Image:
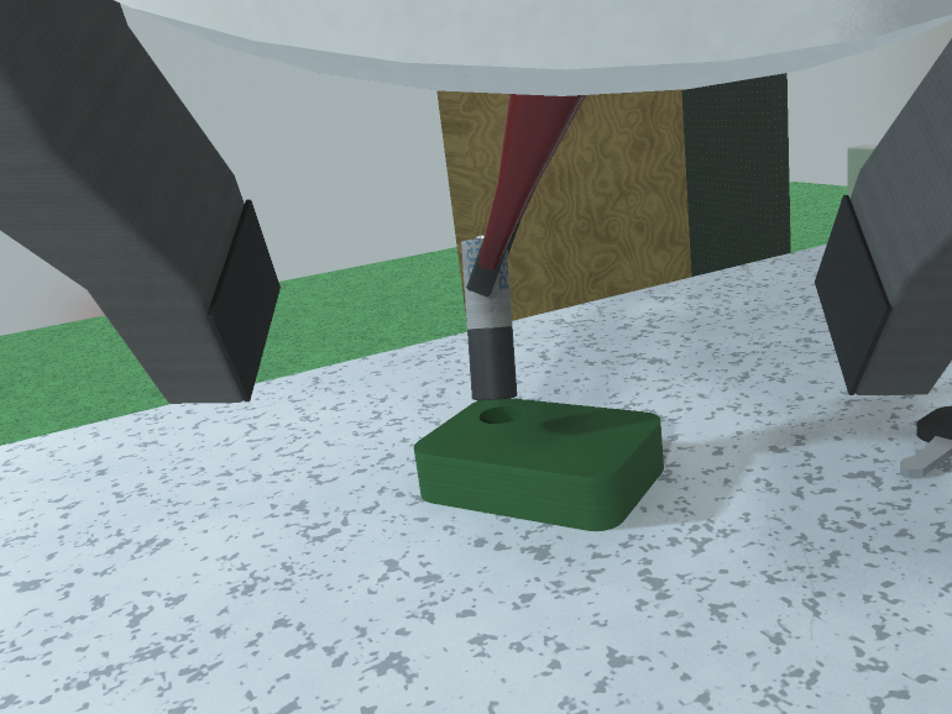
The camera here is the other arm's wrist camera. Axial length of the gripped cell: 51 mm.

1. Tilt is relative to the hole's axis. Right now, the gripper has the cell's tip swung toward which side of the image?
Left

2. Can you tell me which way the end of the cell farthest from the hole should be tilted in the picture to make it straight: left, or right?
Left

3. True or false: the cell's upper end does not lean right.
false

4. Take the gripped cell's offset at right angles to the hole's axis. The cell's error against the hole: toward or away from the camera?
Toward

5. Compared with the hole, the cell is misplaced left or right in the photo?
Left

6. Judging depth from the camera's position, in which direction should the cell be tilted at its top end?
Toward the camera's position

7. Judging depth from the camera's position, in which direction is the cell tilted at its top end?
Away from the camera's position
